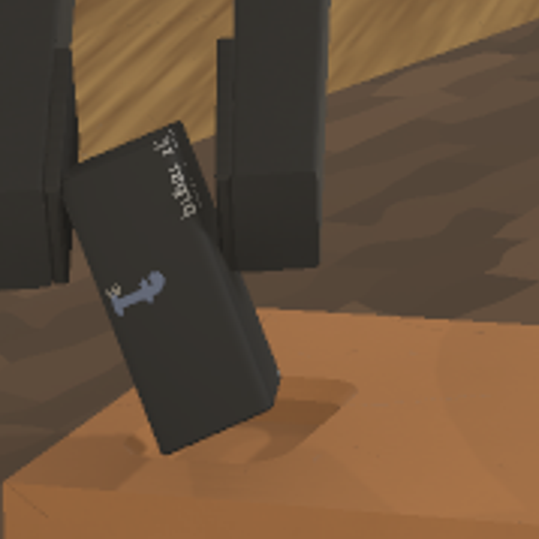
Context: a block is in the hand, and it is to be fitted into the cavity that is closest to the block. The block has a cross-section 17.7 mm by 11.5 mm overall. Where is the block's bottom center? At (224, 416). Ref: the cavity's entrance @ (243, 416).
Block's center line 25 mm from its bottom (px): (131, 177)
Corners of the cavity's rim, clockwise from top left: (132, 448), (224, 377), (349, 386), (264, 458)
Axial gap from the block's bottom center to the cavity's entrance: 4.2 mm
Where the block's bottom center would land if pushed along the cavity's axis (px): (225, 459)
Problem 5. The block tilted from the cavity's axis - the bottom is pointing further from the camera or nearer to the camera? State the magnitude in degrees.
Nearer, 10.9°
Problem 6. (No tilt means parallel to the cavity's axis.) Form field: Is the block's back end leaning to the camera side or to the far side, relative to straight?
The back end leans 10.9° to the far side.
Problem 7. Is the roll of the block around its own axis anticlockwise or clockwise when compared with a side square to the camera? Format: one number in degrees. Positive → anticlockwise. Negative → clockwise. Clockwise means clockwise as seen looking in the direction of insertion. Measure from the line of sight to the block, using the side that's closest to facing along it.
-7.0
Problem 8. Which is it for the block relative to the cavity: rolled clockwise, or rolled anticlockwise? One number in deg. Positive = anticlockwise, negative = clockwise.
24.1
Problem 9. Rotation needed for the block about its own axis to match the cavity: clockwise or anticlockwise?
Clockwise
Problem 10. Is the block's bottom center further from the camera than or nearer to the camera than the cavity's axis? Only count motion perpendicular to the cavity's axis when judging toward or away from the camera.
Nearer
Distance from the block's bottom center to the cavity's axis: 11.8 mm
